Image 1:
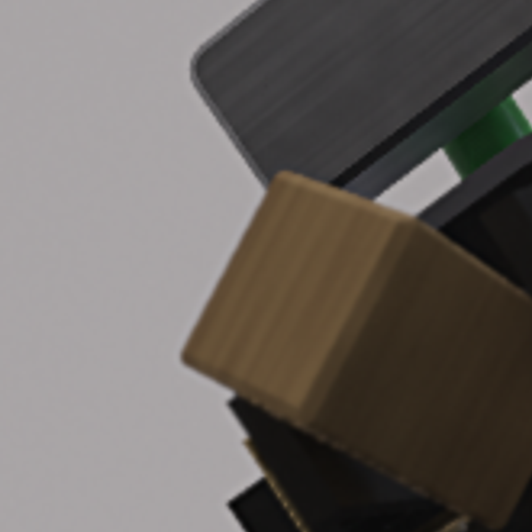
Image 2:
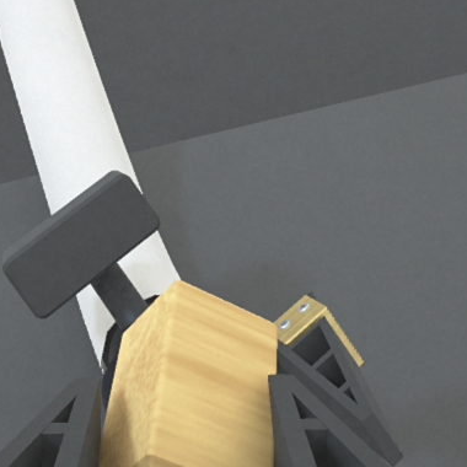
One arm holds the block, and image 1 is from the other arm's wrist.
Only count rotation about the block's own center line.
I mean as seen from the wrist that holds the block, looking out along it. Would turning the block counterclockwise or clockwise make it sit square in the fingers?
counterclockwise

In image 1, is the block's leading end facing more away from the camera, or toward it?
toward

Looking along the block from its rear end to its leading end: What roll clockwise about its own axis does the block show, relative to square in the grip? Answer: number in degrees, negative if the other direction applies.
29.8

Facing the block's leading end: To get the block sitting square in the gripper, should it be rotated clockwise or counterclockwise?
clockwise

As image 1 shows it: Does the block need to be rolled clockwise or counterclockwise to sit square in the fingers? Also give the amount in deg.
clockwise, 29.8°
